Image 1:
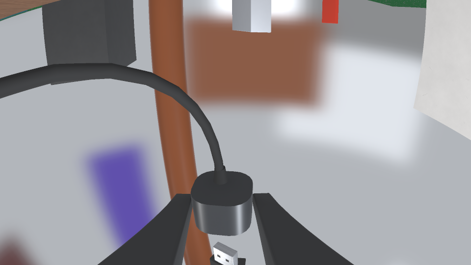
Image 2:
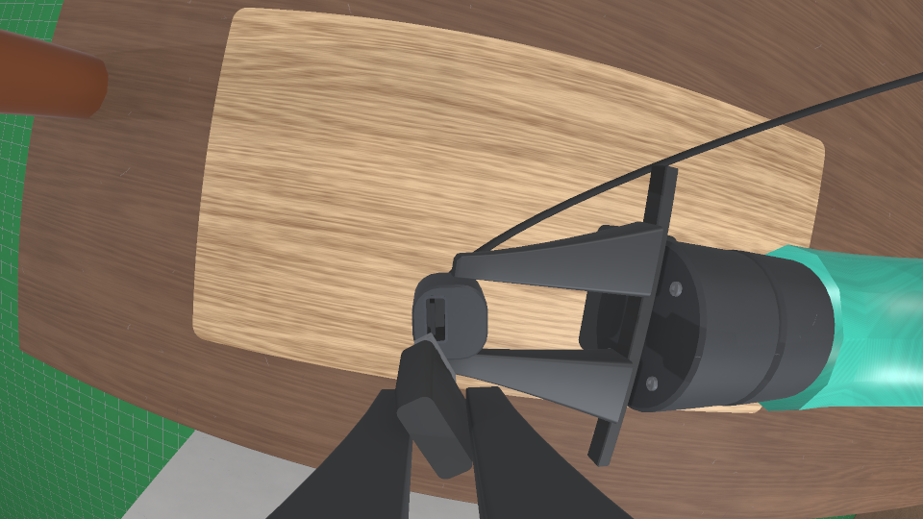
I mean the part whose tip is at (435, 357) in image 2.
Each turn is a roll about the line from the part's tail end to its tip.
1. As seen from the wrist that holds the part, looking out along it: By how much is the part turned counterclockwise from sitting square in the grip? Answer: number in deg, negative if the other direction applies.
27
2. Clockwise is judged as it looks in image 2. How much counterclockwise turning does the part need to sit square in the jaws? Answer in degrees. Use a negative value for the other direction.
-27
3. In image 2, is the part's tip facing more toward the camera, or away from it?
Away
